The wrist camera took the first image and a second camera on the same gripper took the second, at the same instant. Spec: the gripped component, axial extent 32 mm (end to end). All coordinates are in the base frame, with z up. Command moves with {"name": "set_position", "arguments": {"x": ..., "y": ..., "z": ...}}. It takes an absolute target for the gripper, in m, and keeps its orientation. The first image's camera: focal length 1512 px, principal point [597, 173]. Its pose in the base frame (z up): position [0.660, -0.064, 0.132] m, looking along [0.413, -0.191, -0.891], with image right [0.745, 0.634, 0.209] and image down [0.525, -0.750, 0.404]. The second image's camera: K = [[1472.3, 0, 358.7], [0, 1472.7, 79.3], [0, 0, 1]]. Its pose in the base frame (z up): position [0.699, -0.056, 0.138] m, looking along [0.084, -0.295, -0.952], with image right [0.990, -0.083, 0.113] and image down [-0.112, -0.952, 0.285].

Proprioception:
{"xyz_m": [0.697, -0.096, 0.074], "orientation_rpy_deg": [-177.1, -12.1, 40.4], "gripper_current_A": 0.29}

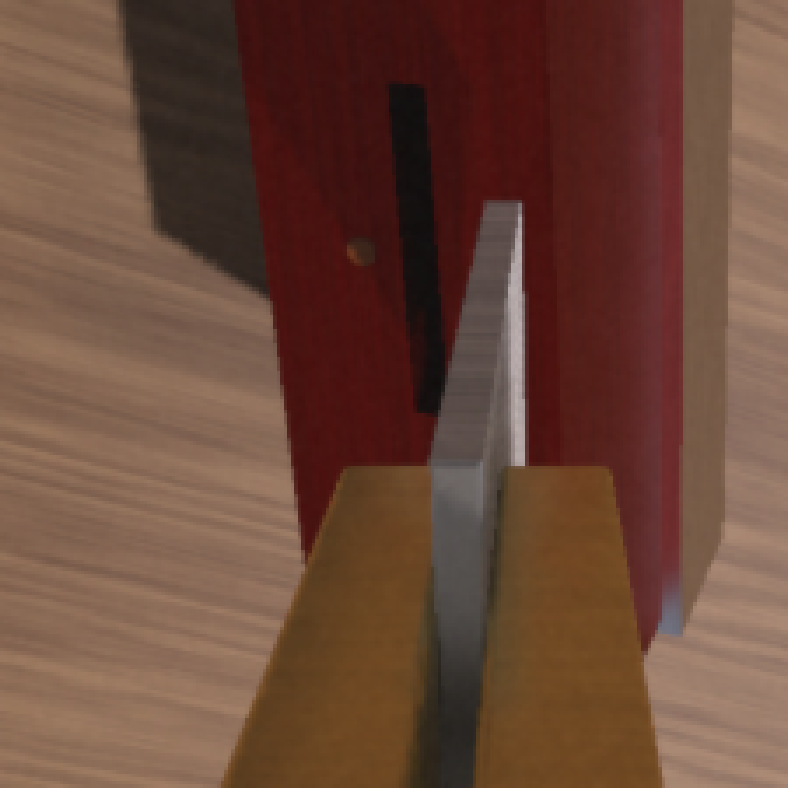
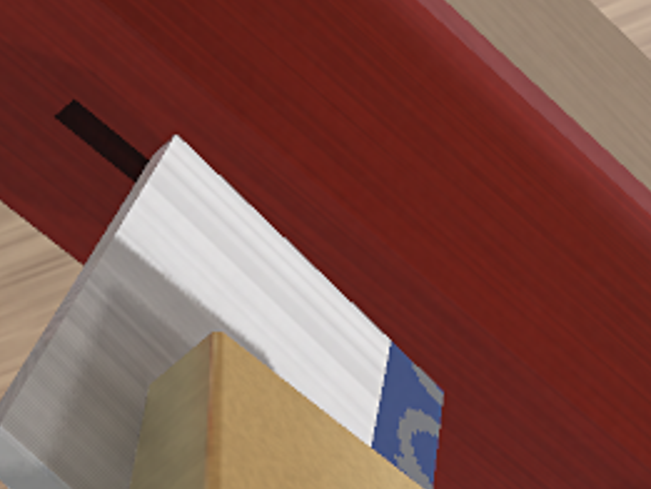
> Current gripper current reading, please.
0.29 A
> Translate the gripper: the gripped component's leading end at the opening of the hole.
{"name": "set_position", "arguments": {"x": 0.691, "y": -0.095, "z": 0.065}}
